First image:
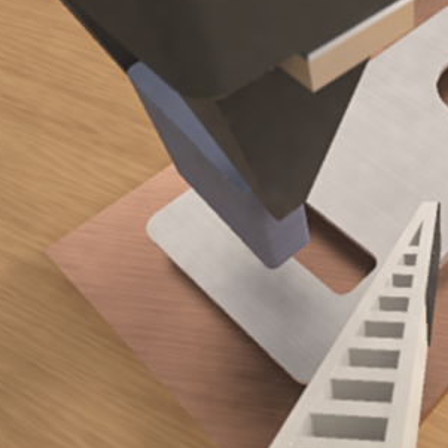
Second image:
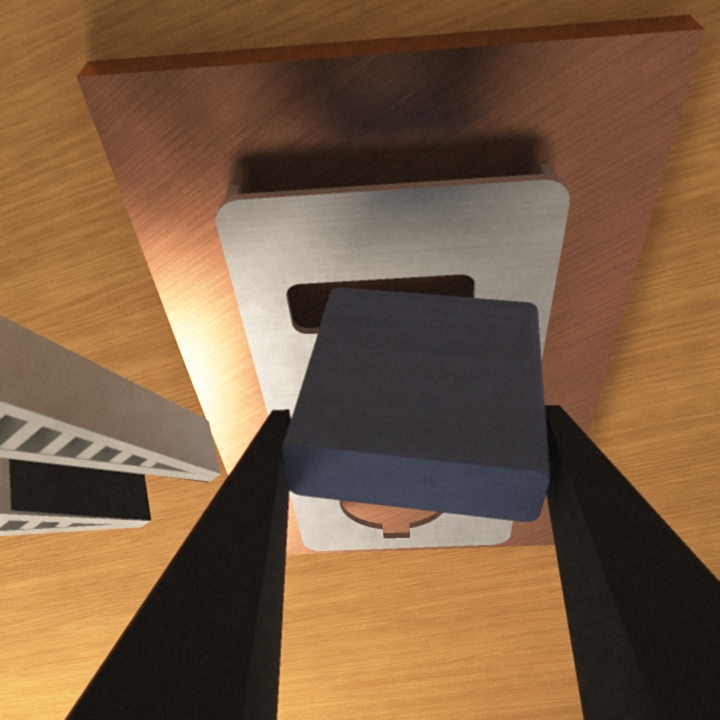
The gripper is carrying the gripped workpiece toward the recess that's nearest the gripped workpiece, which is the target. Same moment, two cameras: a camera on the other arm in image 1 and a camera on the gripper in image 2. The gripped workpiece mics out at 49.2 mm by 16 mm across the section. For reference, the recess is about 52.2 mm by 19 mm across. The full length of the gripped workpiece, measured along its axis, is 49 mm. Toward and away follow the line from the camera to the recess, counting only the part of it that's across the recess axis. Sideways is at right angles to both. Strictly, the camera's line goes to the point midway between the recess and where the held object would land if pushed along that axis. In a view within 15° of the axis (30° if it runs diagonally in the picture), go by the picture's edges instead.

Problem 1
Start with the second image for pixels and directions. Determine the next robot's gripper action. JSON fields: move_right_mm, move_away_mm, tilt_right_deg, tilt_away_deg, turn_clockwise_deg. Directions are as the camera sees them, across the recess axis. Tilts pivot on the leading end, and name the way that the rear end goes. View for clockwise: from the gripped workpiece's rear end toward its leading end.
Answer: {"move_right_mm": -12.5, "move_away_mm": 13.2, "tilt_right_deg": 9, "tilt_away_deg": 4, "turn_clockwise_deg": -3}

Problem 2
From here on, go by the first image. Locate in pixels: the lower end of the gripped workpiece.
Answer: [242, 203]

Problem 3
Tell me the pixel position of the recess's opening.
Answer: [309, 236]

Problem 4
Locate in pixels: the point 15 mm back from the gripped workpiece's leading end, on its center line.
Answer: [233, 180]

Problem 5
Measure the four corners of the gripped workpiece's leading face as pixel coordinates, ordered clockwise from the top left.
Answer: [174, 169], [215, 141], [313, 239], [272, 273]

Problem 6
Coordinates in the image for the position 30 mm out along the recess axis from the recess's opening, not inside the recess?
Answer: [296, 183]

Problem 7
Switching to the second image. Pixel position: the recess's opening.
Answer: [381, 305]

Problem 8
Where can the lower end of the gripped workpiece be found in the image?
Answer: [430, 320]

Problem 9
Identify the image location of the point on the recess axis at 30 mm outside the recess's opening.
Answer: [383, 384]

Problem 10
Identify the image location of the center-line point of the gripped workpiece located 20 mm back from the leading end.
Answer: [423, 377]

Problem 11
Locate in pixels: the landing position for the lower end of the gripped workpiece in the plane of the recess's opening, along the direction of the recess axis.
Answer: [424, 264]

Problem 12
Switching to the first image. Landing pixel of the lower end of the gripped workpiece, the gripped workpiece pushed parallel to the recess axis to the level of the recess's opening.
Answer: [255, 240]

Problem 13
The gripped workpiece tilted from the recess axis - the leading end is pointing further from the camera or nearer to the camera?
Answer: further

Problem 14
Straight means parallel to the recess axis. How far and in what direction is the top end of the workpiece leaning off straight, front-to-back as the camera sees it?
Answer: 9.4° toward the camera
